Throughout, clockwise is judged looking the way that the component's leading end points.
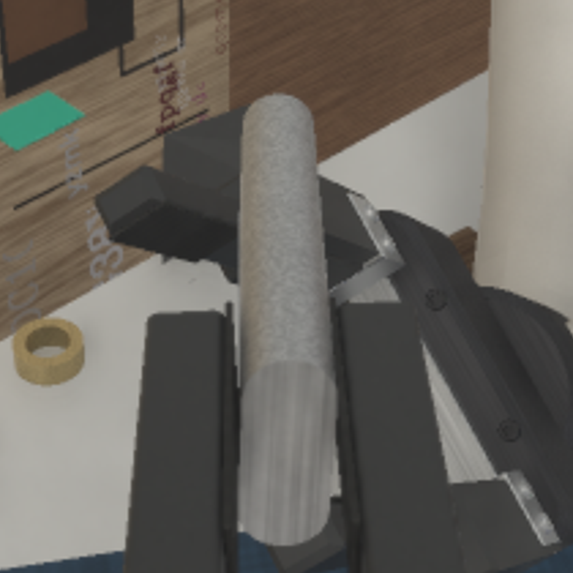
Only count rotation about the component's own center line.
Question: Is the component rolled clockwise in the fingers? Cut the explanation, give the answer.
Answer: Yes

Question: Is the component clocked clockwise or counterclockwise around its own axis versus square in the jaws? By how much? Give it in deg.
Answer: Clockwise, 5 degrees
